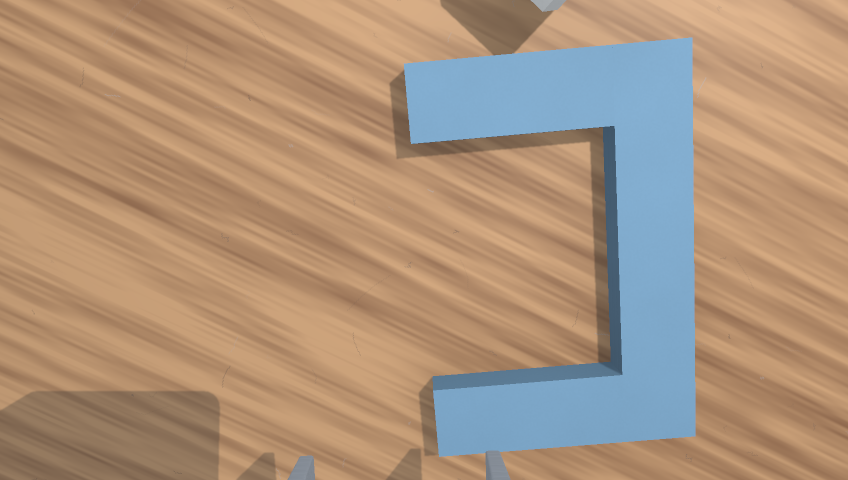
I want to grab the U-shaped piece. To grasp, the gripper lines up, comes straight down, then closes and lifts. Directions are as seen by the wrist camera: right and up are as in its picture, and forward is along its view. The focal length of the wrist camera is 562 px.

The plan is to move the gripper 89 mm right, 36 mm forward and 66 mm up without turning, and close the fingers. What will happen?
It's held firmly, and lifts cleanly.
